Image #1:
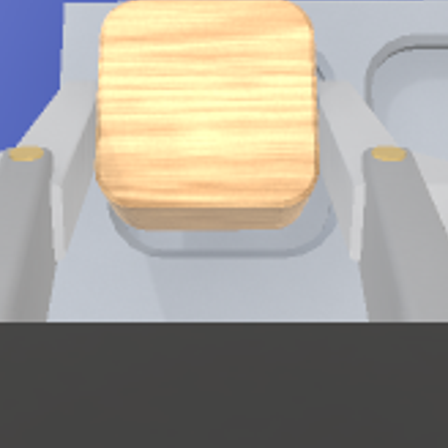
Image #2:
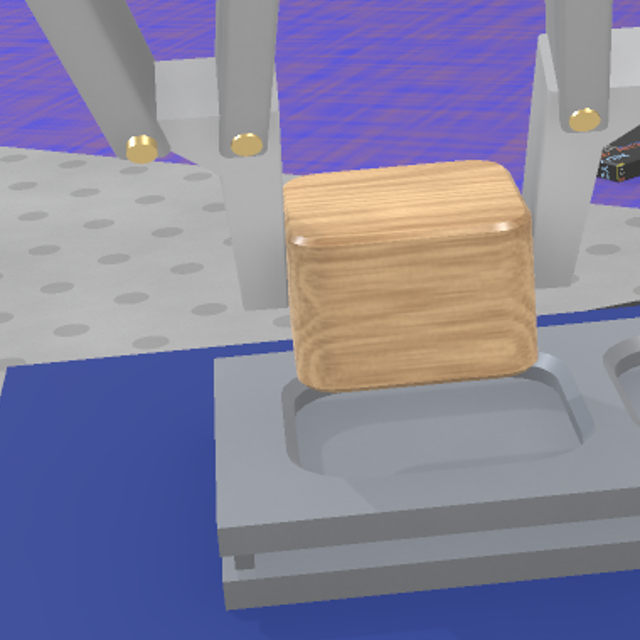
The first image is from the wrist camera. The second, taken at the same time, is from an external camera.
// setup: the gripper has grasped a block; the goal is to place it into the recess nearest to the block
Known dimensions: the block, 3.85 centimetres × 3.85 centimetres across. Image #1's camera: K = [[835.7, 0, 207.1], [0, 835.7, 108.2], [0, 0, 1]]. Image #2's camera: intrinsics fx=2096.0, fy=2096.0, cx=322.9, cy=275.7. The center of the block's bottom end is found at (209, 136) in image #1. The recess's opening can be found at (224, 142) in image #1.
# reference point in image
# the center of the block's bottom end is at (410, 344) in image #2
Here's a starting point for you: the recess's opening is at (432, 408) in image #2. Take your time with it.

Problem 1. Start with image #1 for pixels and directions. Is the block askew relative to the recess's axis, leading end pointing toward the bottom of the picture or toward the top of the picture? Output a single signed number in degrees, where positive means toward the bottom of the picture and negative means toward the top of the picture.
0
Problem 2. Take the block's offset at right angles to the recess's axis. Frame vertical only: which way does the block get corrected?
Toward the top
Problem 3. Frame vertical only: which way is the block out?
Toward the bottom
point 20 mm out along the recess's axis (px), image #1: (223, 115)
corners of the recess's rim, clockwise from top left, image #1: (121, 44), (325, 42), (335, 248), (115, 248)
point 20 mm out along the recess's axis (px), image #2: (425, 296)
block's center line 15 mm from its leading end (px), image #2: (405, 258)
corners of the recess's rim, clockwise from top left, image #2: (289, 372), (547, 347), (594, 449), (302, 478)
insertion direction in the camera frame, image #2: [0.08, 0.94, 0.32]
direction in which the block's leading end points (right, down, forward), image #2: [0.08, 0.94, 0.32]
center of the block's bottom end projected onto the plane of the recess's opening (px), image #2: (416, 415)
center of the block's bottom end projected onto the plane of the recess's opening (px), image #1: (210, 151)
